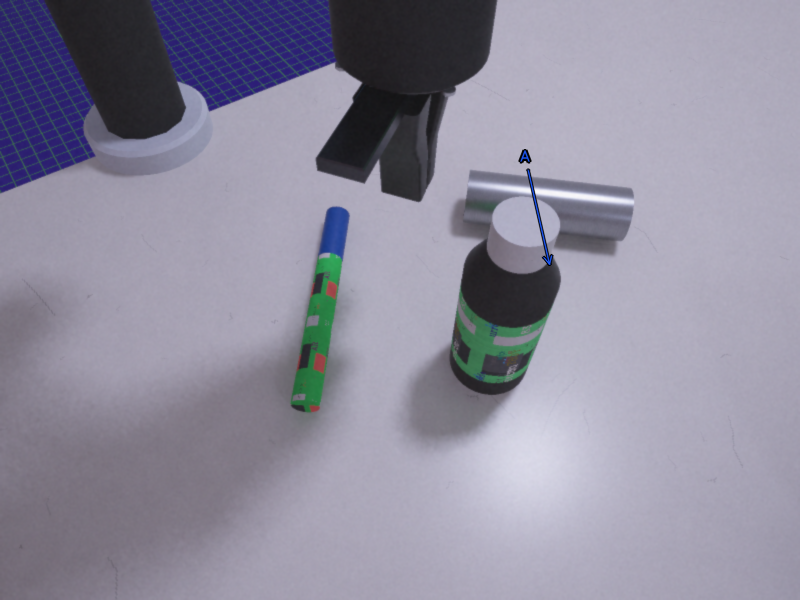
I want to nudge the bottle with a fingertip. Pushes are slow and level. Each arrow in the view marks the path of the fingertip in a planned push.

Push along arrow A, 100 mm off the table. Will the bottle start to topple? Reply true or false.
true

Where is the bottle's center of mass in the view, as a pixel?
[501, 310]
